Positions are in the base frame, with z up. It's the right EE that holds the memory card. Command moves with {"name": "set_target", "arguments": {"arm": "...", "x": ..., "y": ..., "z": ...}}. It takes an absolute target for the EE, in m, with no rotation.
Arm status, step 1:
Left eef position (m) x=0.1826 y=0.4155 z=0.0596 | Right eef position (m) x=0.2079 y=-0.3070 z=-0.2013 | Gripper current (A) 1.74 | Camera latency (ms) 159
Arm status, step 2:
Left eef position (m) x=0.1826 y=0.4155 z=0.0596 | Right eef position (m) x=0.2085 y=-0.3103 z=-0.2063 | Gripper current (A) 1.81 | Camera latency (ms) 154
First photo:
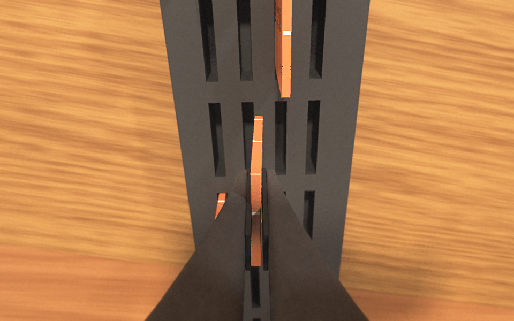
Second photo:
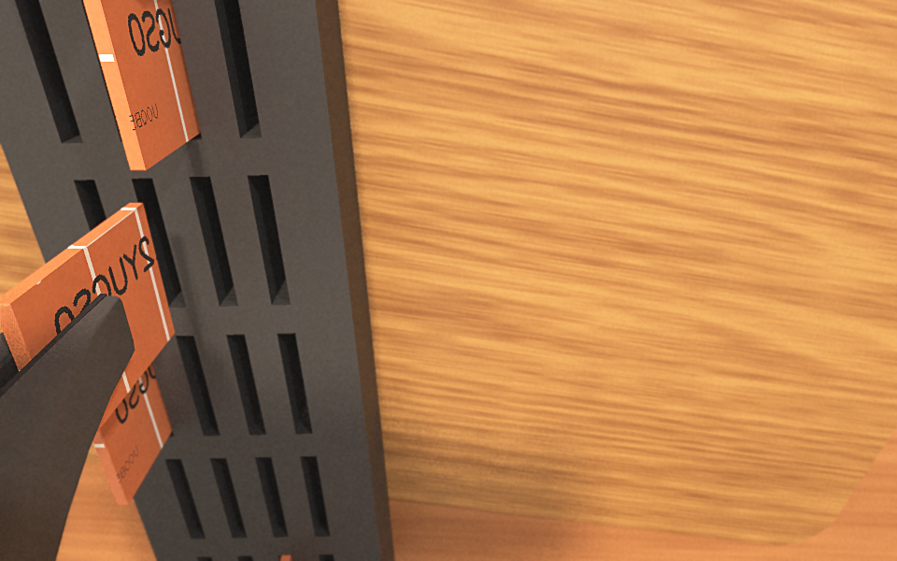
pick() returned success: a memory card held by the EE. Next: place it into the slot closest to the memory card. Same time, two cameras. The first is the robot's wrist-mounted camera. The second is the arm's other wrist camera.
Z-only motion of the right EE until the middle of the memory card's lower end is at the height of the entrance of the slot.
{"name": "set_target", "arguments": {"arm": "right", "x": 0.2085, "y": -0.3103, "z": -0.2159}}
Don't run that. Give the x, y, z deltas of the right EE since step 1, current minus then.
x=0.0006 y=-0.0033 z=-0.0050
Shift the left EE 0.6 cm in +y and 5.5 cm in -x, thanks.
{"name": "set_target", "arguments": {"arm": "left", "x": 0.1276, "y": 0.4215, "z": 0.0596}}
